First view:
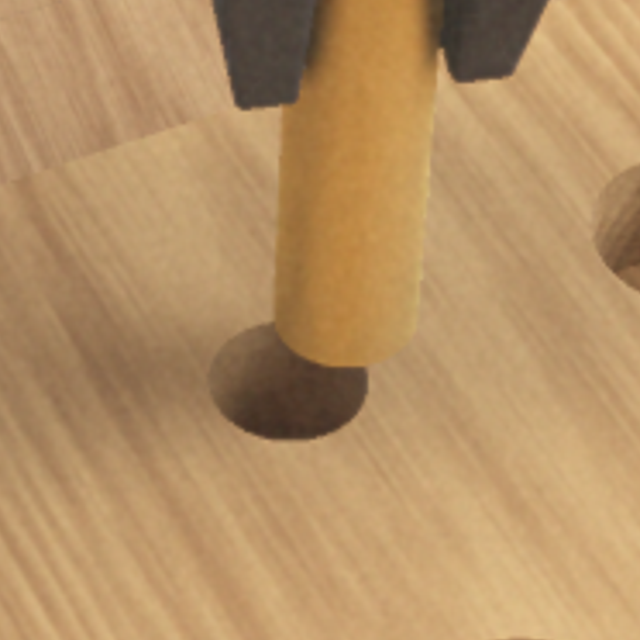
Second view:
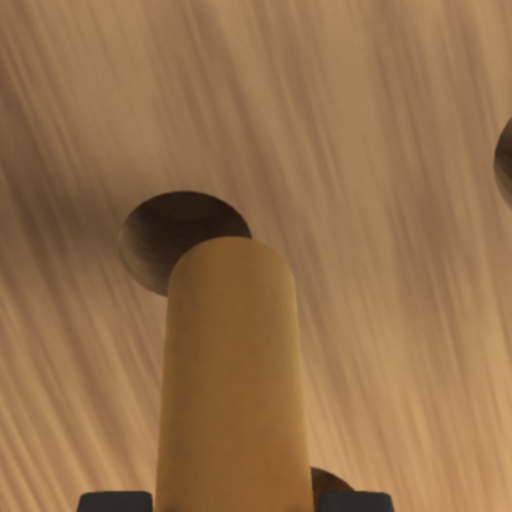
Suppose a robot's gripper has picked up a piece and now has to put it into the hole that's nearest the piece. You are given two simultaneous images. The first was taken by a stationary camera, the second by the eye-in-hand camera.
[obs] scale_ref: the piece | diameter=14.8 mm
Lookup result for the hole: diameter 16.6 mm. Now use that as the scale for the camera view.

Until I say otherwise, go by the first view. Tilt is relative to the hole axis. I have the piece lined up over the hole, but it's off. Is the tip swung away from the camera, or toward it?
Toward the camera.
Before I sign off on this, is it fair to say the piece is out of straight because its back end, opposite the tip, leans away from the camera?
Yes
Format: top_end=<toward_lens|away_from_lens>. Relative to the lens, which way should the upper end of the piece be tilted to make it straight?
top_end=toward_lens
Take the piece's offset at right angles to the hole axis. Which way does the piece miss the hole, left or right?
right
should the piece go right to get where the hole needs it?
no
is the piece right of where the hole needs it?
yes
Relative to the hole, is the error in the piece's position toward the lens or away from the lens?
Away from the lens
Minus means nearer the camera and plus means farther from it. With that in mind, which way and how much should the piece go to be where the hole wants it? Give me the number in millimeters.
-1.6 mm
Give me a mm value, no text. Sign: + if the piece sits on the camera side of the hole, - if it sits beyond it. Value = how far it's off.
-1.6
